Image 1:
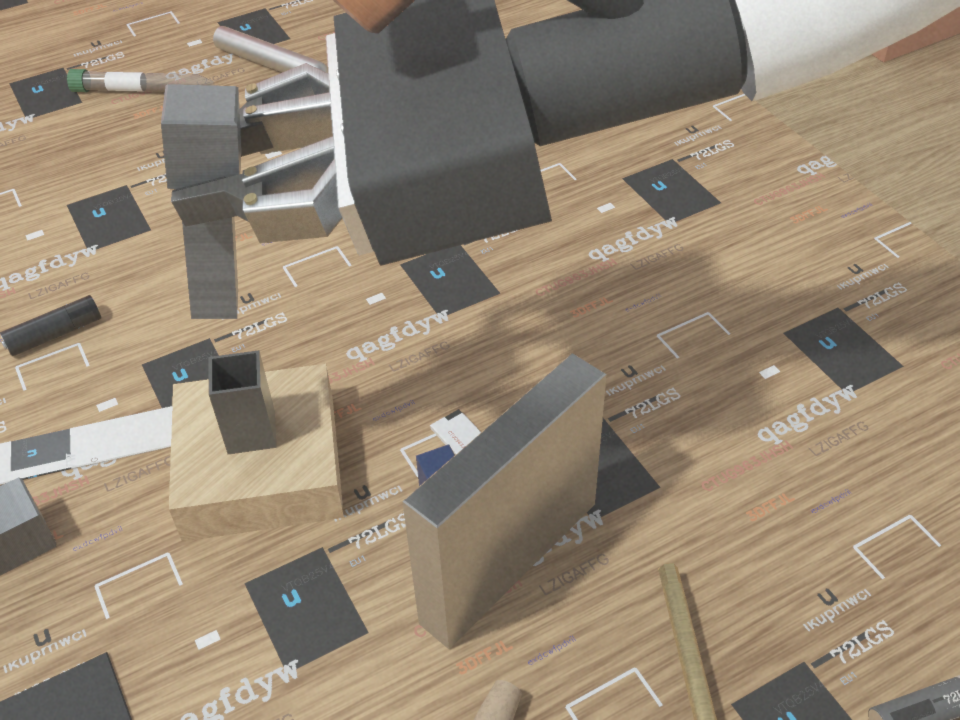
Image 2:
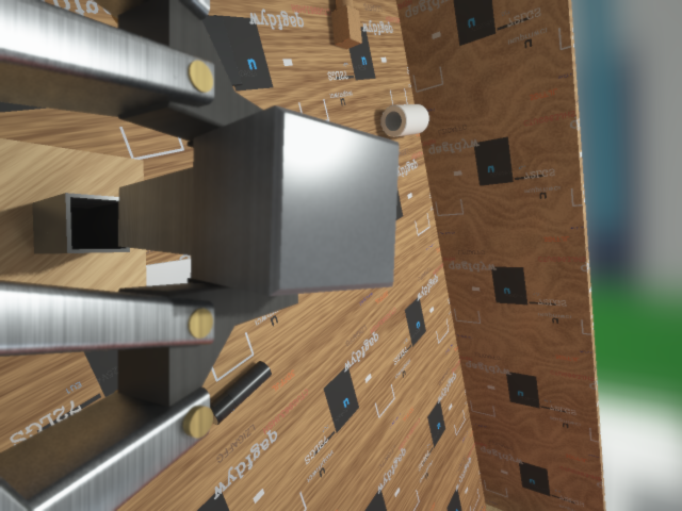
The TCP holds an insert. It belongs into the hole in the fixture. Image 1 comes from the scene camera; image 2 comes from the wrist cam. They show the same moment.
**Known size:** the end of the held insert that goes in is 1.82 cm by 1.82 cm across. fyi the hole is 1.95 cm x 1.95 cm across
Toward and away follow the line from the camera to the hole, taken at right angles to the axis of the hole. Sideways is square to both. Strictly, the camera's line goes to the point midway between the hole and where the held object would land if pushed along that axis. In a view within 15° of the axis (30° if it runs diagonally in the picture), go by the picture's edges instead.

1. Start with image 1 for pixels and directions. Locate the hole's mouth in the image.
(234, 372)
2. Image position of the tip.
(215, 304)
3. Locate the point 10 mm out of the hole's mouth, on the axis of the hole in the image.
(229, 356)
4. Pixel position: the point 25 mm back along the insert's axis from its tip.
(211, 256)
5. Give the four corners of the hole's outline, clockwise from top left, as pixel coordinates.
(211, 358), (256, 352), (257, 385), (211, 391)
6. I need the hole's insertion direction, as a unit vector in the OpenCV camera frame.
[0.03, 0.67, 0.74]
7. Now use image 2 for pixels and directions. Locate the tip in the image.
(149, 218)
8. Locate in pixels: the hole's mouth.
(99, 224)
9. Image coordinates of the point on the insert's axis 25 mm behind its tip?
(178, 217)
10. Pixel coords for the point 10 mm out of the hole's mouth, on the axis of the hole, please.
(110, 222)
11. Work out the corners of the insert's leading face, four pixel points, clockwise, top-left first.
(119, 187), (178, 193), (177, 247), (118, 246)
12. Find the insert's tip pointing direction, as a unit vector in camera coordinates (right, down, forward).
[-0.67, -0.05, 0.74]
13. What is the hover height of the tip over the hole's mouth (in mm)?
41
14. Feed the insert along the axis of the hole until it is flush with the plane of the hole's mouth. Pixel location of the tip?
(99, 225)
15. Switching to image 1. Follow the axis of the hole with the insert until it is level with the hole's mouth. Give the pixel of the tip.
(234, 371)
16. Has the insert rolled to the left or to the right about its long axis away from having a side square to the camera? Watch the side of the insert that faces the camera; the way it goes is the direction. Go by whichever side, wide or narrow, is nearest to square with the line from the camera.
Left
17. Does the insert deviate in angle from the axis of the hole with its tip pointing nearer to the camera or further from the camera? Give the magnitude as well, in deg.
1.4° nearer
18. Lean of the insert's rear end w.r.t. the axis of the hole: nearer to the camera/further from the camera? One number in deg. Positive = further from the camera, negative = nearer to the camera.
+1.4
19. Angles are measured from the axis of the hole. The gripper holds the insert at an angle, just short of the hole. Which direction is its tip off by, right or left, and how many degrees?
Left, 8.8 degrees
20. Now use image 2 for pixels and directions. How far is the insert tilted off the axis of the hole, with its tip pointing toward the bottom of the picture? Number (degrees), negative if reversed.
-1.4
